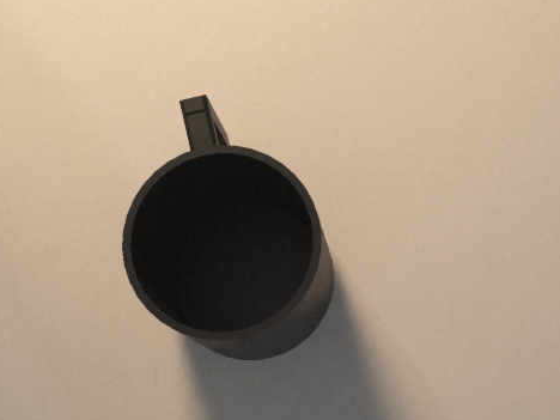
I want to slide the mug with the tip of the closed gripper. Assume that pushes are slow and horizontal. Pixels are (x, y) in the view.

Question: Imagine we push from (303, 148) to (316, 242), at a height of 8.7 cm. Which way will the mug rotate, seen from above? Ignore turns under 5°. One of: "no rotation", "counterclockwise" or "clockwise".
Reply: clockwise
